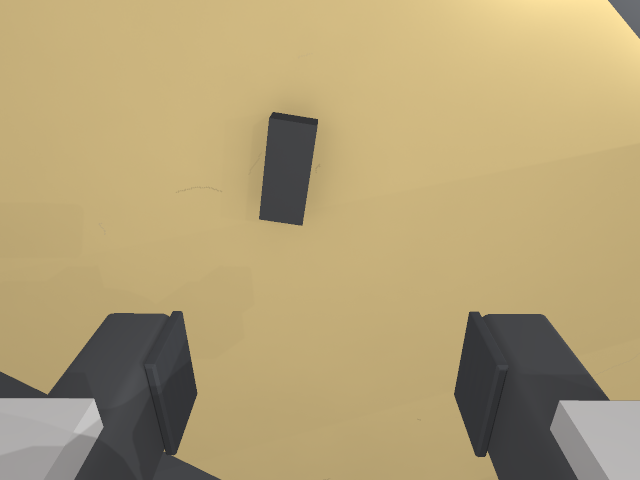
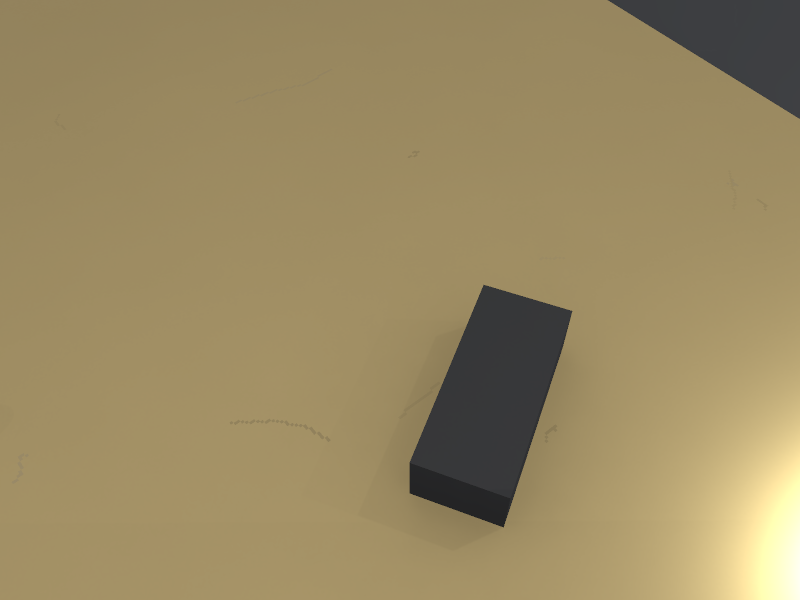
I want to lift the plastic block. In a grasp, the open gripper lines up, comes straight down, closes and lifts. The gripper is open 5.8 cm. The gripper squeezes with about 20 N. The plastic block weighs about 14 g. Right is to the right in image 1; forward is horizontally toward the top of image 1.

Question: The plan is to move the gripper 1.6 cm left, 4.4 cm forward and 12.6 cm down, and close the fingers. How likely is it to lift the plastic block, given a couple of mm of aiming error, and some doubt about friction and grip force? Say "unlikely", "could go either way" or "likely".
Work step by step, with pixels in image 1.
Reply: Open fingertips: (222, 77) and (354, 77)
Their height above the table: 0.4 cm
Way in: clear.
Between the pads: nothing. They close 0.4 cm to the side of it.
Answer: unlikely

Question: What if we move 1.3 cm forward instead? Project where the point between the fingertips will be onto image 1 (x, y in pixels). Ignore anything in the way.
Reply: (325, 302)

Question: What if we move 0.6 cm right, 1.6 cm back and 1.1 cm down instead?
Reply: (349, 373)
